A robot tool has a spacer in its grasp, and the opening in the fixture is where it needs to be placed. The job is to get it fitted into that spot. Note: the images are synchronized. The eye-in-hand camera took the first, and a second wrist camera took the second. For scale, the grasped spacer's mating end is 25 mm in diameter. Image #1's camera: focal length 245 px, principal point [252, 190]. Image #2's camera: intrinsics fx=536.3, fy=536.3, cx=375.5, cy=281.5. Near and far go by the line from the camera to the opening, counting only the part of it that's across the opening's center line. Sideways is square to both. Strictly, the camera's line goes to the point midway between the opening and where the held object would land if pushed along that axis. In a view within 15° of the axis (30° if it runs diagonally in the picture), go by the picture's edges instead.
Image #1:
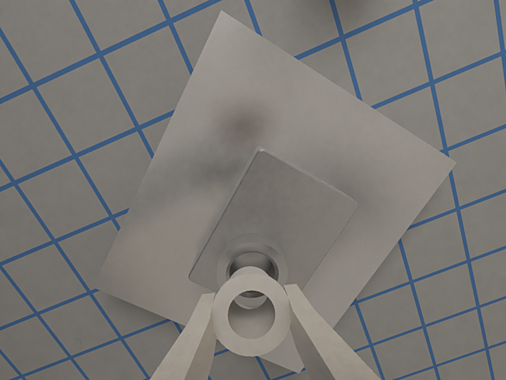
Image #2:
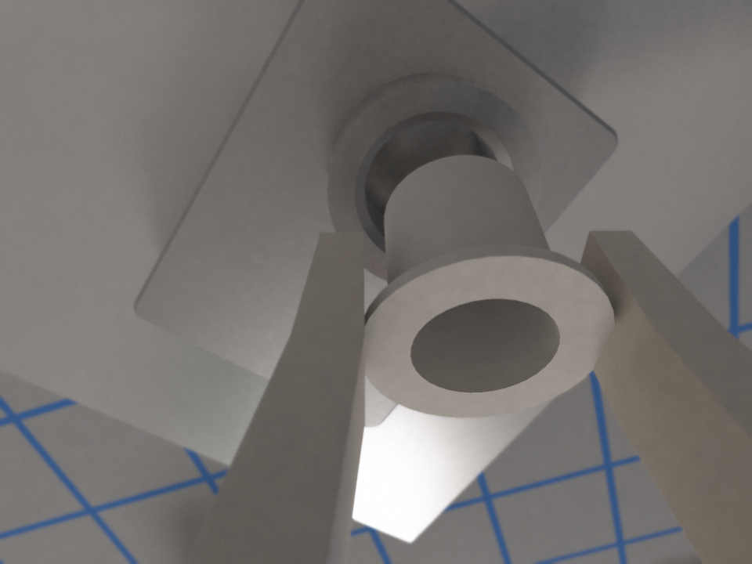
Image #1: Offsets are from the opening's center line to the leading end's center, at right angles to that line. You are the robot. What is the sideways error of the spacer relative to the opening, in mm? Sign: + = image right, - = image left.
-1.7 mm
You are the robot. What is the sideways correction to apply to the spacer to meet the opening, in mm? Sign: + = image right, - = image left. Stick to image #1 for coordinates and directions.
+1.7 mm
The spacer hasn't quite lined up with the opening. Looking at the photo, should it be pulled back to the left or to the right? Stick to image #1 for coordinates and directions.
It should be pulled back to the right.
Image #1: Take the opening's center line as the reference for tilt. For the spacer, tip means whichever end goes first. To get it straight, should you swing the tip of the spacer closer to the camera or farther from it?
closer
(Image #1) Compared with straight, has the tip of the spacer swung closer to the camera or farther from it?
farther
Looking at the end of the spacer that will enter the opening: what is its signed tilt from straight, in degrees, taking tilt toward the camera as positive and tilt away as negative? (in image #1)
-17°
